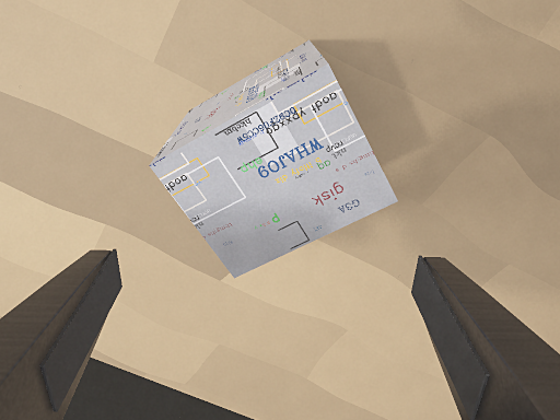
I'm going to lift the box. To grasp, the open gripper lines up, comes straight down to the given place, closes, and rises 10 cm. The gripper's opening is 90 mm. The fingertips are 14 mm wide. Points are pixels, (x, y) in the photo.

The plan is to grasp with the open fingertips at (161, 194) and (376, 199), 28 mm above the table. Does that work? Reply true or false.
false
